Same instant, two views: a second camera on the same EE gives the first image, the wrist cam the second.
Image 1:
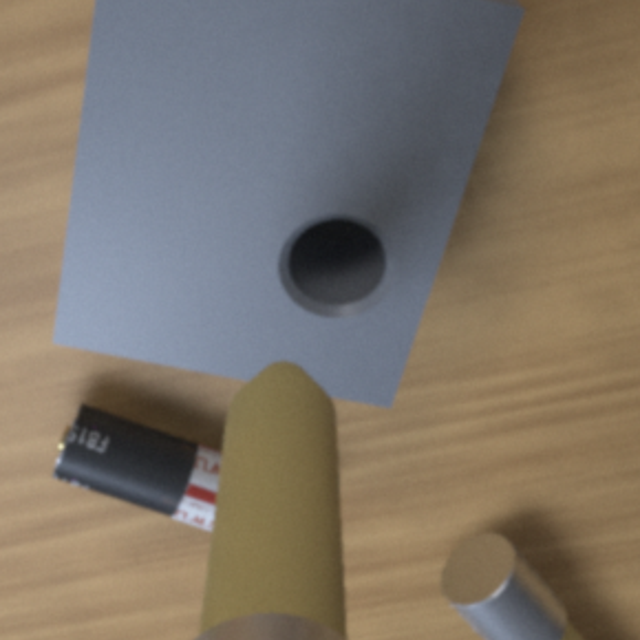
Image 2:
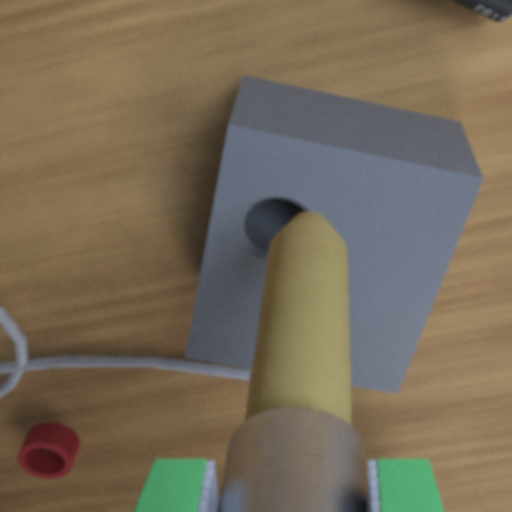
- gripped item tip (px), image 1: (283, 382)
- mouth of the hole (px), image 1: (337, 267)
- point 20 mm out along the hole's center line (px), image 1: (339, 317)
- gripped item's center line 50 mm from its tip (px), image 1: (275, 570)
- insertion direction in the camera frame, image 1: [0.00, -0.46, 0.89]
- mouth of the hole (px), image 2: (276, 230)
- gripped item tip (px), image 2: (309, 226)
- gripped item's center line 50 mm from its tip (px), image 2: (301, 369)
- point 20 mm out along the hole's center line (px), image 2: (271, 270)
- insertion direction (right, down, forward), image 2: [0.00, -0.46, 0.89]
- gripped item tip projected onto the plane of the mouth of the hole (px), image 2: (311, 188)
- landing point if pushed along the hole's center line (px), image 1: (286, 328)

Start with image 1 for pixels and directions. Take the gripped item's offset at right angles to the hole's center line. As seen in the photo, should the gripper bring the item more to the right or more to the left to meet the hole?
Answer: It should bring it more to the right.

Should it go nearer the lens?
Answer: Yes

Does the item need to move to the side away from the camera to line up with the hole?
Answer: No

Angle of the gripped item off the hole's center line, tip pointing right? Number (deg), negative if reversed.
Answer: -1

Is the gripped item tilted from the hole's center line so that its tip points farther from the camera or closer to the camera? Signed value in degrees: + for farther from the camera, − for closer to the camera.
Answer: 2

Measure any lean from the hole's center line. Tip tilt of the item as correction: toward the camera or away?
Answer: As correction, the tip should be tilted 2° toward the camera.

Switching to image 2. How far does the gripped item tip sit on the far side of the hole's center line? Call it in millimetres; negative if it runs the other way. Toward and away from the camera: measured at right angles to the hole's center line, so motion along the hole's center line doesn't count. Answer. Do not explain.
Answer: -16.1

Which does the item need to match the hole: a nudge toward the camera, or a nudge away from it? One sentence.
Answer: It needs a nudge away from the camera.

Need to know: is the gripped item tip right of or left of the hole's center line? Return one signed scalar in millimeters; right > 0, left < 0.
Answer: 9.5

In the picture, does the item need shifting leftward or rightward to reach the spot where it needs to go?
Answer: It needs shifting leftward.
